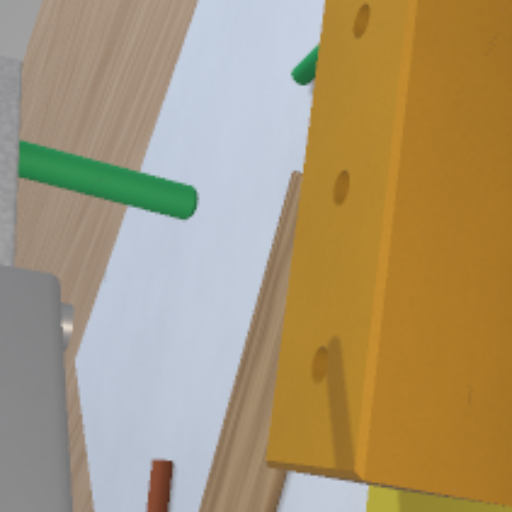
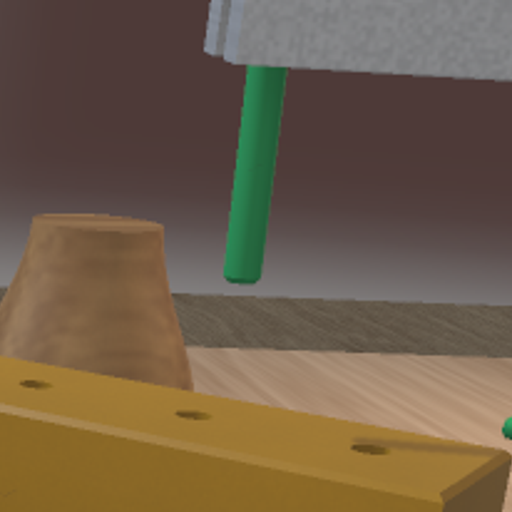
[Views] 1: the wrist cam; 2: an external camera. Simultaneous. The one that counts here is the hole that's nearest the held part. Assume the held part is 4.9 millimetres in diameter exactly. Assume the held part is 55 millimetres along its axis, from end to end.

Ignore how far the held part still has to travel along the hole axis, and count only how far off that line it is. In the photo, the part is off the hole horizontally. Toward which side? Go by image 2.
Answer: The right side

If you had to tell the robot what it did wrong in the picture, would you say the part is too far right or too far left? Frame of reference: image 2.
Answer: I'd say it's too far right.

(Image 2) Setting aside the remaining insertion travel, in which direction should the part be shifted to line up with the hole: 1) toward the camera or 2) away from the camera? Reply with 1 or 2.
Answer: 2

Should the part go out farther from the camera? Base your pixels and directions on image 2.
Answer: Yes

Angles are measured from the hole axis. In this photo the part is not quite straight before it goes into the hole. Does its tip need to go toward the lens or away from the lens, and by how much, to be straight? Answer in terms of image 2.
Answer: Away from the lens, 3°
